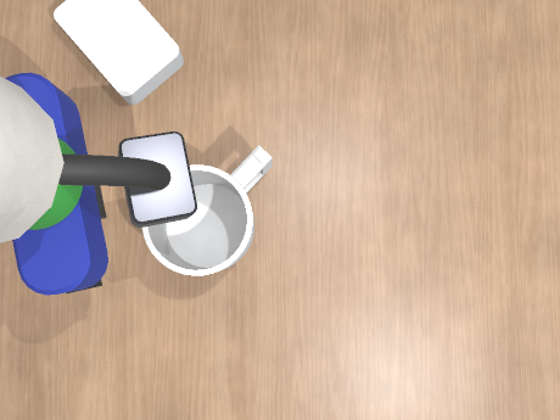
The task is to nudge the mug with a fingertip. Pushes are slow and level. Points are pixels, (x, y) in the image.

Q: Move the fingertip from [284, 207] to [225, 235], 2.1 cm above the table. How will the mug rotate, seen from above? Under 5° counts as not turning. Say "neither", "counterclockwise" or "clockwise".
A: clockwise
